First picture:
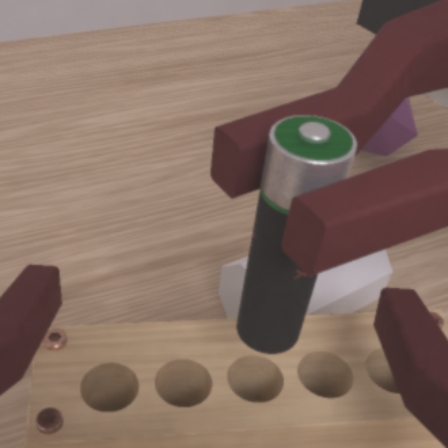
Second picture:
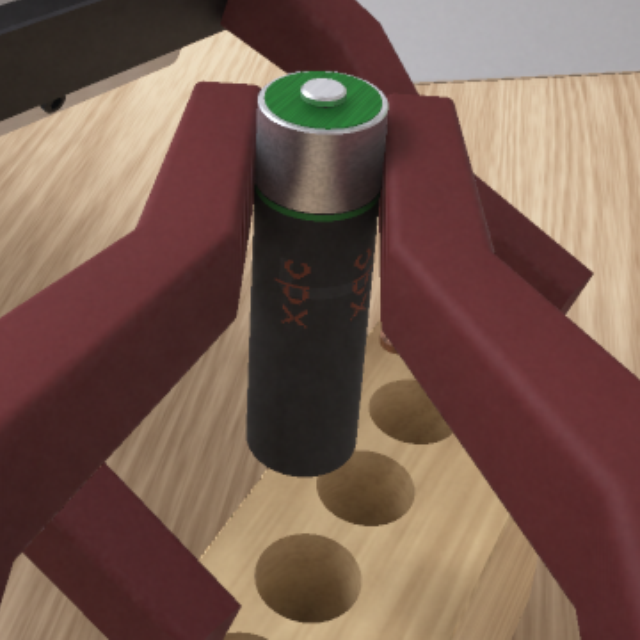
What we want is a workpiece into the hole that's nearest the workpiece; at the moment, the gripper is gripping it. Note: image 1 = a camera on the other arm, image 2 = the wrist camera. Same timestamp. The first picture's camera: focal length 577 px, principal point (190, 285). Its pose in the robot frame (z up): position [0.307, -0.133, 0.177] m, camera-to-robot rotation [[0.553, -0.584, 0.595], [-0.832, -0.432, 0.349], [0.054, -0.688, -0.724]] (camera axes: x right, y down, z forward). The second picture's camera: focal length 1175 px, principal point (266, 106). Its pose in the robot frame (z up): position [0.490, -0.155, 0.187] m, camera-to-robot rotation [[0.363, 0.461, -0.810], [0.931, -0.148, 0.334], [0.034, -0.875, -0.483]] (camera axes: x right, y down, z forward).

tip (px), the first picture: (267, 329)
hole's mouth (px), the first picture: (255, 378)
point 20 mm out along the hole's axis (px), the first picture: (267, 329)
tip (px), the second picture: (301, 437)
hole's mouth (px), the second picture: (308, 576)
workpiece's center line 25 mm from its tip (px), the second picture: (311, 282)
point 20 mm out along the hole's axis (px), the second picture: (316, 471)
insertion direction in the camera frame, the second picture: [-0.03, 0.88, 0.48]
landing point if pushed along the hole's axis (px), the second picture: (292, 562)
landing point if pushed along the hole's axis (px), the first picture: (253, 387)
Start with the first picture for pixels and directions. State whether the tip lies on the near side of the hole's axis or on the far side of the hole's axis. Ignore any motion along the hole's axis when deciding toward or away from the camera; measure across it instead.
near side
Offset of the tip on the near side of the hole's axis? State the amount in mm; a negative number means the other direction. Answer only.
3.1
